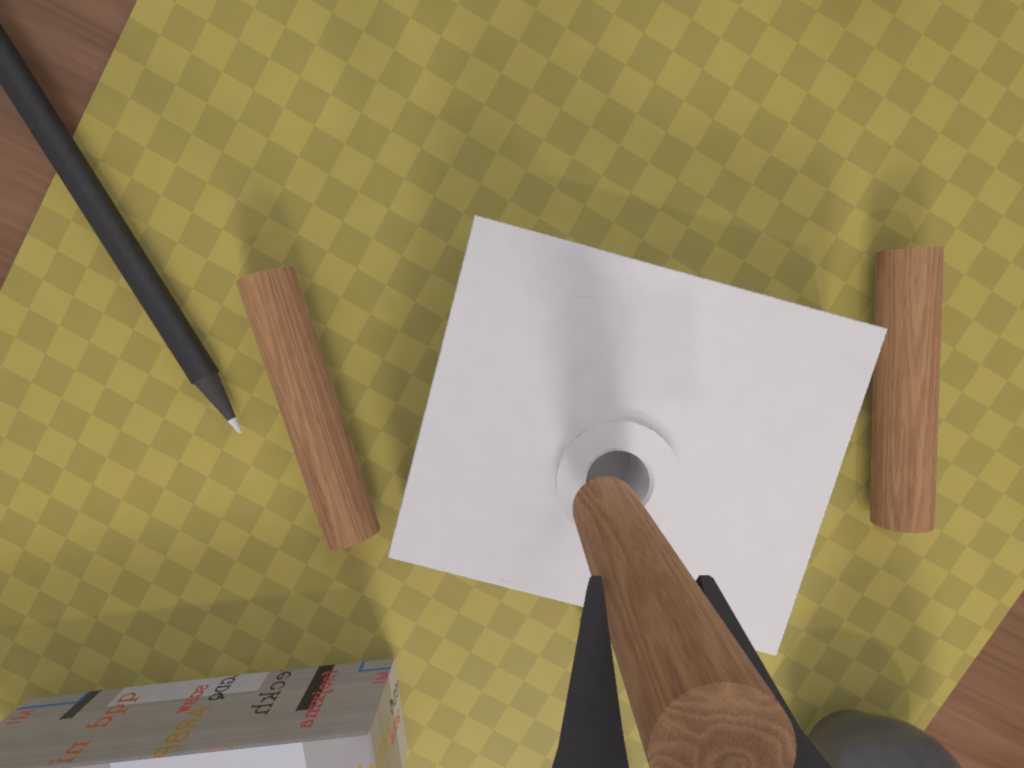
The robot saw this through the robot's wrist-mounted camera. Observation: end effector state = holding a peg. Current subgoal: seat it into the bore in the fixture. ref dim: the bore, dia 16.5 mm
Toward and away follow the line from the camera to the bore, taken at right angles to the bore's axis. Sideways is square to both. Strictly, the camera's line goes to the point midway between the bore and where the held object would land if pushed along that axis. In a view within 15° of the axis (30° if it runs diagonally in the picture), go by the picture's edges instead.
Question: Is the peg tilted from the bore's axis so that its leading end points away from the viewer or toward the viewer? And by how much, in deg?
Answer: 0°
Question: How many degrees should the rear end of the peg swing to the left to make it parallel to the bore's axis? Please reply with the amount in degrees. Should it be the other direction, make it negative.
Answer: 0
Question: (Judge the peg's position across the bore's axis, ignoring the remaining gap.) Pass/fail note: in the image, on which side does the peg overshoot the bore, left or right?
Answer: Left
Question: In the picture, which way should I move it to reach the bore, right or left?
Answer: right
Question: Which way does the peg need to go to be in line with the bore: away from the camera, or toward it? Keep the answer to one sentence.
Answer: It needs to go toward the camera.
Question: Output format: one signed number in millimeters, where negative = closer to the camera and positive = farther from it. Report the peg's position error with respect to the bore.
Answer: 1.5
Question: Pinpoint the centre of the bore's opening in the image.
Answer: [618, 482]
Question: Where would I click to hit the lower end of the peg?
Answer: [605, 508]
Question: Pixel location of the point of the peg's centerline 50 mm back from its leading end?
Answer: [654, 610]
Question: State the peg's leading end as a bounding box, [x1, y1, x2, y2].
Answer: [572, 476, 638, 540]
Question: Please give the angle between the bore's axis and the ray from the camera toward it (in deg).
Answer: 19°
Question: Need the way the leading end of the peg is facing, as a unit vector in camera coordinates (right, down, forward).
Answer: [0.00, -0.12, 0.99]
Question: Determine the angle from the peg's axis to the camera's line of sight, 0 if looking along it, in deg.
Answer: 21°
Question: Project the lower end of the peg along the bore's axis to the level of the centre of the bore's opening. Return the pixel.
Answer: [600, 499]
